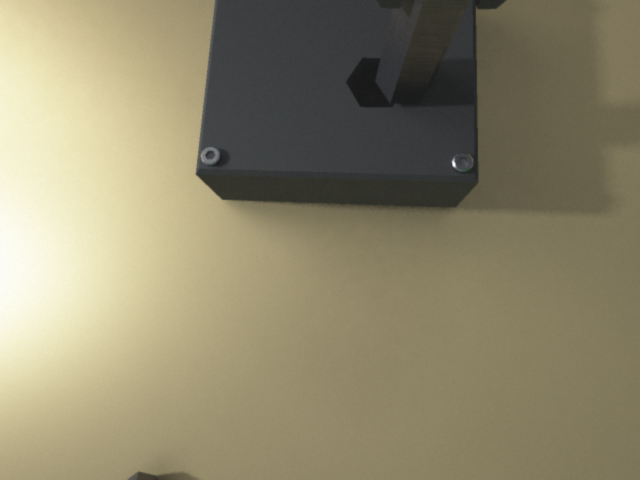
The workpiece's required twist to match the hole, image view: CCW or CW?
CW
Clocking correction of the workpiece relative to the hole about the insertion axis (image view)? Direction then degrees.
CW 2 deg
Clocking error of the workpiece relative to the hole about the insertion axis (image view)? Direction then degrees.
CCW 2 deg
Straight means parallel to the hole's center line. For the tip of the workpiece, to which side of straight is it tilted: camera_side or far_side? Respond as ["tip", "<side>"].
["tip", "camera_side"]
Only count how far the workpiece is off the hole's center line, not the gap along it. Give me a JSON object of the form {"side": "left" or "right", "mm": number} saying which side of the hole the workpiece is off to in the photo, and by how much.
{"side": "right", "mm": 8.6}
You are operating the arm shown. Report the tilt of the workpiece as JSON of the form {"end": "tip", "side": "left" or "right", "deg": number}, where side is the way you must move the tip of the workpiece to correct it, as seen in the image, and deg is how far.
{"end": "tip", "side": "right", "deg": 4}
